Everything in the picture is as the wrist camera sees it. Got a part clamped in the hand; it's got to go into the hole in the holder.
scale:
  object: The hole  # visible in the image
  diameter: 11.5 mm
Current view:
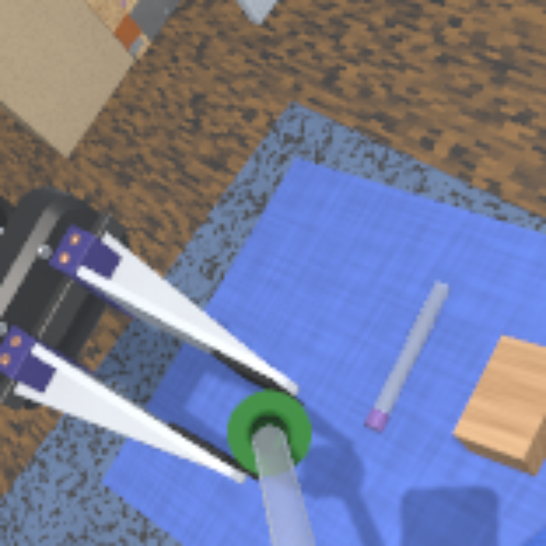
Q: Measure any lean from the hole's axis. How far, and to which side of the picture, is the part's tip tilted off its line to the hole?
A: 5° to the left
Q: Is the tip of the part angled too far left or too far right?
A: Too far left
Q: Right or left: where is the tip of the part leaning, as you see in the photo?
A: left
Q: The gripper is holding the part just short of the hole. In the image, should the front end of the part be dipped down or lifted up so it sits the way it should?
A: down
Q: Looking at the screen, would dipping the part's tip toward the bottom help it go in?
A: Yes
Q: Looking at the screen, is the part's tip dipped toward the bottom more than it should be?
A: No
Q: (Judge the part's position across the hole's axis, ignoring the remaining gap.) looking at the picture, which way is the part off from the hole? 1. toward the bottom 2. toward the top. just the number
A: 1
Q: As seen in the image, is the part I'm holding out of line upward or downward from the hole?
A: downward
